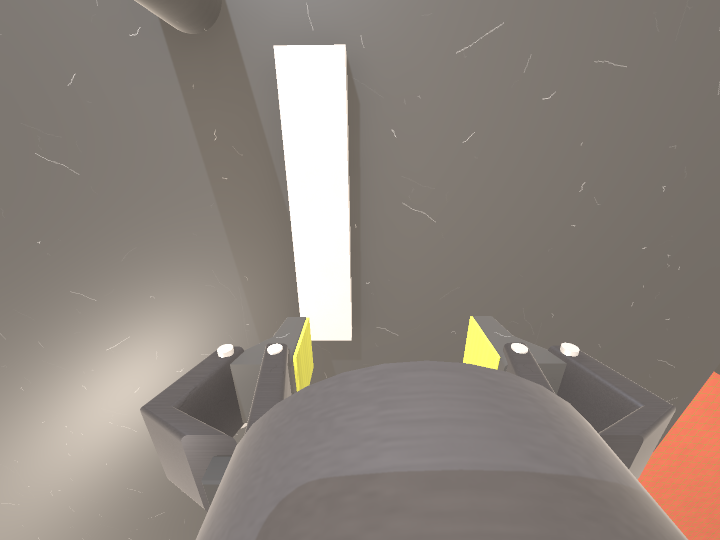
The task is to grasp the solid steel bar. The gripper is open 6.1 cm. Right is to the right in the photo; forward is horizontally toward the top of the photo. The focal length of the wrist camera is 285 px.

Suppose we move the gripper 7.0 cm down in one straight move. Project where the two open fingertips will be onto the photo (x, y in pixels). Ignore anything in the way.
[330, 274] and [427, 273]

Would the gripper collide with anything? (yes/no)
yes

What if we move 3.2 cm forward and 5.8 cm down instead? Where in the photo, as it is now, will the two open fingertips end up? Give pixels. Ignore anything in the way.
[325, 228] and [438, 227]

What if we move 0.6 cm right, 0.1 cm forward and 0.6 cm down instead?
[329, 332] and [477, 332]

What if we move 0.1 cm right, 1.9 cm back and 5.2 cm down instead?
[329, 316] and [432, 315]

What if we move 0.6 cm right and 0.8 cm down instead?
[328, 330] and [472, 330]

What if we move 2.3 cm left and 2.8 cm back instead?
[261, 396] and [402, 396]

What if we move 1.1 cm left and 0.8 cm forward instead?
[281, 325] and [439, 325]

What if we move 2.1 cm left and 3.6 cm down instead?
[282, 299] and [401, 299]

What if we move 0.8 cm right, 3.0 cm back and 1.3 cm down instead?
[336, 378] and [464, 378]
